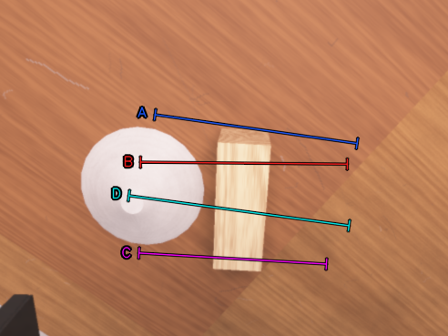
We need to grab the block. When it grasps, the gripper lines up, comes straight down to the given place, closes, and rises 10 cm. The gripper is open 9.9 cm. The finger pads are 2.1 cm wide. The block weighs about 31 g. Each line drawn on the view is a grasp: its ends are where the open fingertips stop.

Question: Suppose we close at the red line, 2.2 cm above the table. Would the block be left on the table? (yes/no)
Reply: no
